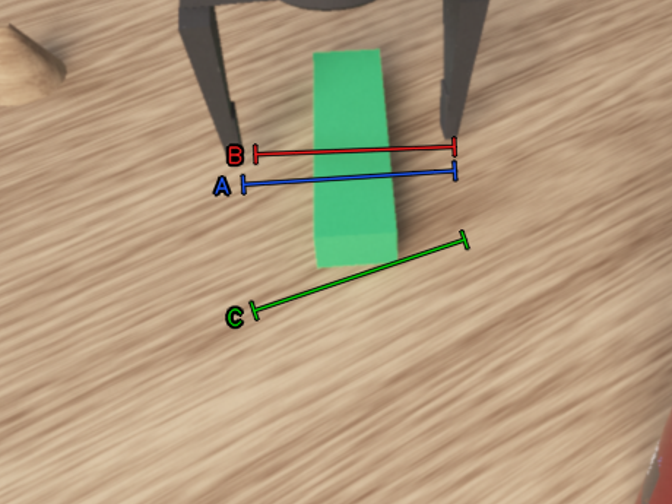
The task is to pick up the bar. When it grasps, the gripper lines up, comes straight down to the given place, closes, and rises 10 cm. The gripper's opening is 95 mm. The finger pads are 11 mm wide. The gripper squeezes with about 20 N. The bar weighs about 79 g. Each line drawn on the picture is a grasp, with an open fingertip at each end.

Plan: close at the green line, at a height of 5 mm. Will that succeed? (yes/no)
no
